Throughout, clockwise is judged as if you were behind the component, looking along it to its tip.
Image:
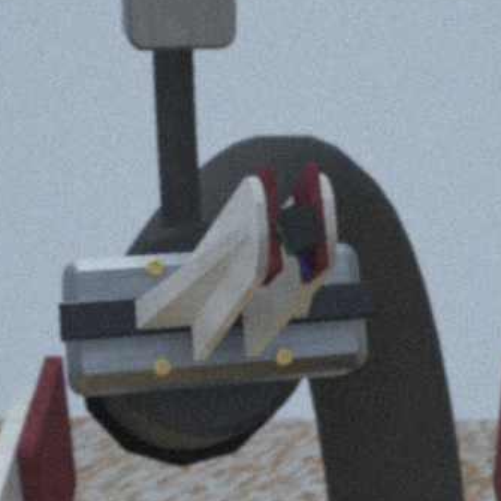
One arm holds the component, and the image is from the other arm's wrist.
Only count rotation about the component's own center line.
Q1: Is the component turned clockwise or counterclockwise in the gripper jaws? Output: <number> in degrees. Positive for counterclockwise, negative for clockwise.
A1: -20.8
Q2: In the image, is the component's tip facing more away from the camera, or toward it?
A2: Toward
